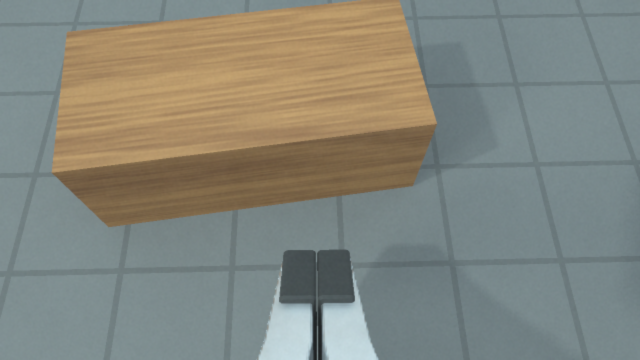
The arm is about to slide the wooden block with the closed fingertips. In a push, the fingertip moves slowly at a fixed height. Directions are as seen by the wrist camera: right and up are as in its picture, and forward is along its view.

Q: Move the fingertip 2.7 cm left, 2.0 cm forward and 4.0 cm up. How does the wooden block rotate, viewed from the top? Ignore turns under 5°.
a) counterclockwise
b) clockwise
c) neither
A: b
